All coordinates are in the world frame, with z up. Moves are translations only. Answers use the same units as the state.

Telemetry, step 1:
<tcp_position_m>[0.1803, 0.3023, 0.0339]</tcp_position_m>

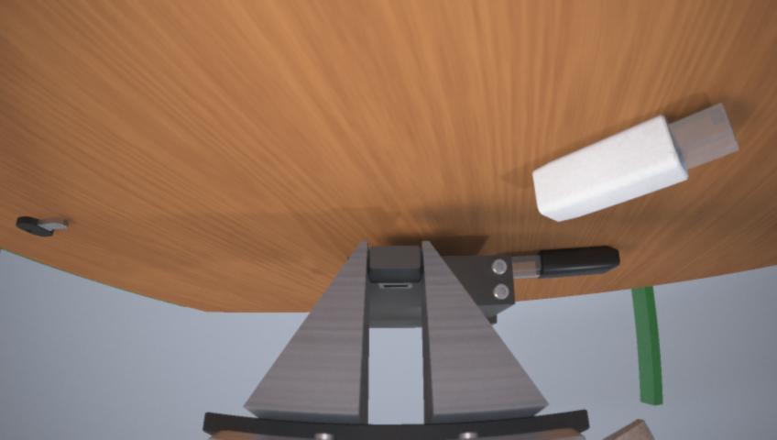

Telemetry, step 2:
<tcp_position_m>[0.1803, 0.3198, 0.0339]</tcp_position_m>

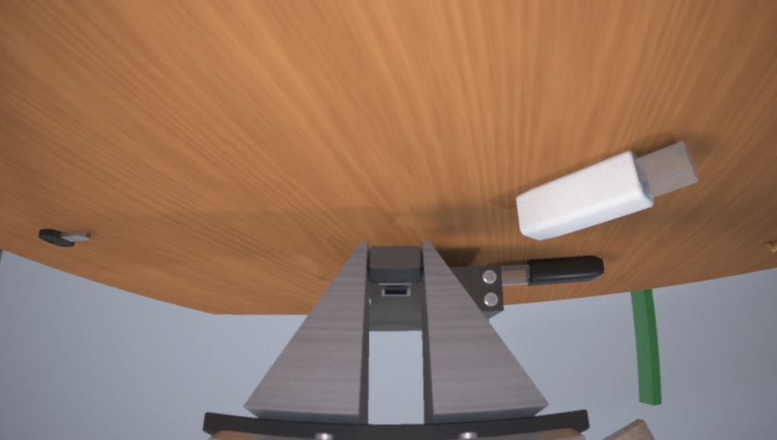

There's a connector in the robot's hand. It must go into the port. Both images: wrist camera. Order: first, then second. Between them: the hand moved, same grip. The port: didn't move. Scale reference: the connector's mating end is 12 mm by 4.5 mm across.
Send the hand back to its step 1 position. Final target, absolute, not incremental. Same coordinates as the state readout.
[0.1803, 0.3023, 0.0339]

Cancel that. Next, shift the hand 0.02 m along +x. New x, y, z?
[0.2003, 0.3198, 0.0339]
